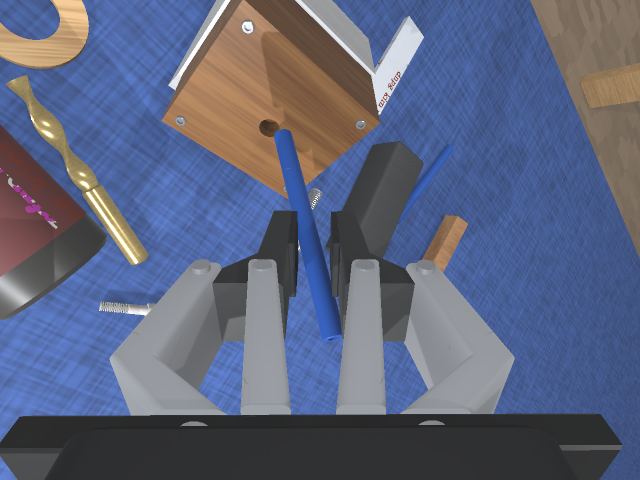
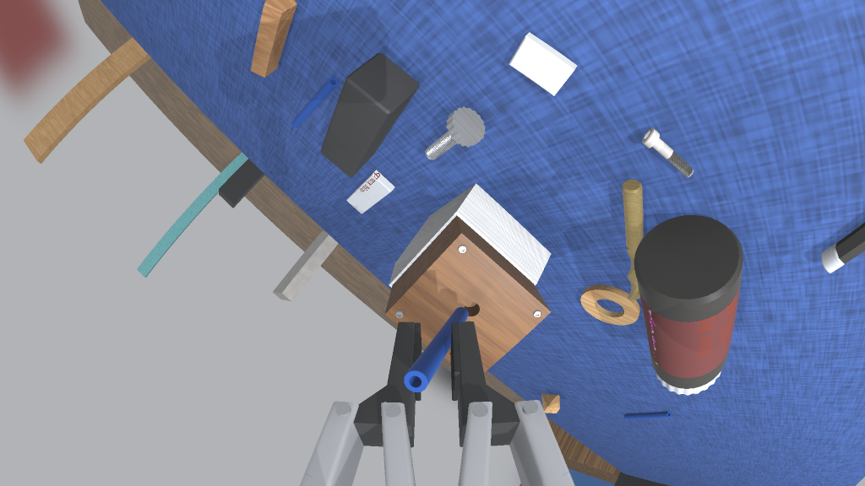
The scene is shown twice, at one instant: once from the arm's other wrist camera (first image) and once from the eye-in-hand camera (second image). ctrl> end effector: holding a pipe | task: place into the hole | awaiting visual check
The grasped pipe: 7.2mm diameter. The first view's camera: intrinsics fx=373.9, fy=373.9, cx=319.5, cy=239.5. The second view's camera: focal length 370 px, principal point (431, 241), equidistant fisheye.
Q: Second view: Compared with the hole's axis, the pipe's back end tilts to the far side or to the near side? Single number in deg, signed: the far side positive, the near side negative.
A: -16
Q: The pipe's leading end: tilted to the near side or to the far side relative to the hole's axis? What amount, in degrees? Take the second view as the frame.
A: 16° to the far side
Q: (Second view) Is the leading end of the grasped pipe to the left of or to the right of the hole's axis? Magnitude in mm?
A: 5.6 mm left
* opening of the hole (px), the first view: (269, 128)
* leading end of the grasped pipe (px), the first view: (282, 135)
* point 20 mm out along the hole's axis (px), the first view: (265, 160)
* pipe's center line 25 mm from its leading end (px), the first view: (295, 187)
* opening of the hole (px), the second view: (471, 309)
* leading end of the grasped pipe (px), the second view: (461, 314)
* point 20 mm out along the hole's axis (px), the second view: (475, 329)
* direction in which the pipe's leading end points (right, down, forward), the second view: [0.24, -0.06, 0.97]
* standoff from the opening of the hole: 4.9 mm
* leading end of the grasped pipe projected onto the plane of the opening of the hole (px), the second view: (460, 309)
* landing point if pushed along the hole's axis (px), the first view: (283, 128)
